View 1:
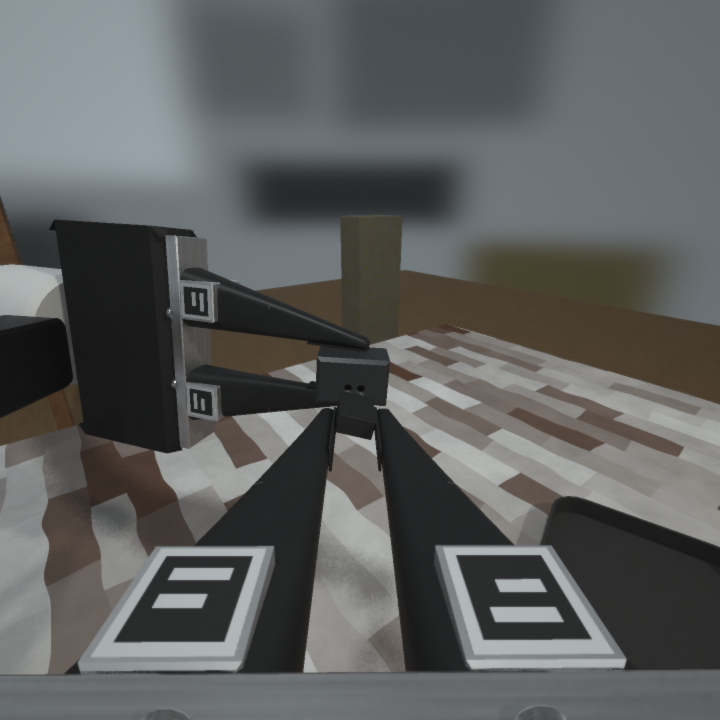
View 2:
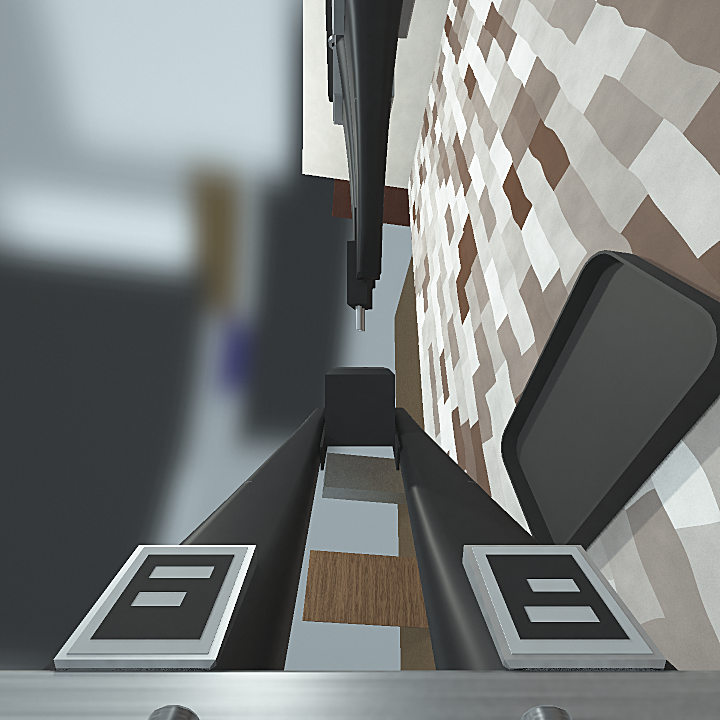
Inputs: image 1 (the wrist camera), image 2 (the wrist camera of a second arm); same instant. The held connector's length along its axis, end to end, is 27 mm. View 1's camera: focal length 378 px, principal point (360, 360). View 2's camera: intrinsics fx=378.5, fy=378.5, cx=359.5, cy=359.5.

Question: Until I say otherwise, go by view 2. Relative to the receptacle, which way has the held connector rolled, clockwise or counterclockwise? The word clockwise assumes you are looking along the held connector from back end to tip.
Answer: Clockwise
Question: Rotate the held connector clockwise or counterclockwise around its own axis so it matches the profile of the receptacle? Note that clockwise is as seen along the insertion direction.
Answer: Counterclockwise
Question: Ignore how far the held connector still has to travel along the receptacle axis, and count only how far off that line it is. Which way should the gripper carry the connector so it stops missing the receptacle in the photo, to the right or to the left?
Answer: It should carry it to the right.
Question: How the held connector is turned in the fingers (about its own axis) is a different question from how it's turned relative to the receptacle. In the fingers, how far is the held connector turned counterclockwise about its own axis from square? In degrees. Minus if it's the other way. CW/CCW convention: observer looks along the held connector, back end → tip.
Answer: -14.3
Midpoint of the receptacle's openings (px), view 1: (354, 388)
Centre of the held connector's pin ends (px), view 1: (354, 394)
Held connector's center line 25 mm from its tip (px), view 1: (355, 425)
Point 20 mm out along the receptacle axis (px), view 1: (354, 409)
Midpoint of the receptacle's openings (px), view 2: (367, 367)
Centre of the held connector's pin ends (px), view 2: (360, 330)
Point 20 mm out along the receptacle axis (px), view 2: (367, 303)
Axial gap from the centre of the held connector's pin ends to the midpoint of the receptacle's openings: 11.6 mm
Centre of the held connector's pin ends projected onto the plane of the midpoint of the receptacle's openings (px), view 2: (360, 367)
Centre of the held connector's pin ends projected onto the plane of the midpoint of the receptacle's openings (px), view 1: (354, 383)
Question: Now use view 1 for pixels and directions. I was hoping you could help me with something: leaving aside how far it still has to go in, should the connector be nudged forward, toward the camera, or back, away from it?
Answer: back
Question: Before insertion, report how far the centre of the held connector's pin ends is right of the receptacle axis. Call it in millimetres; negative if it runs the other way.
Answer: 0.1
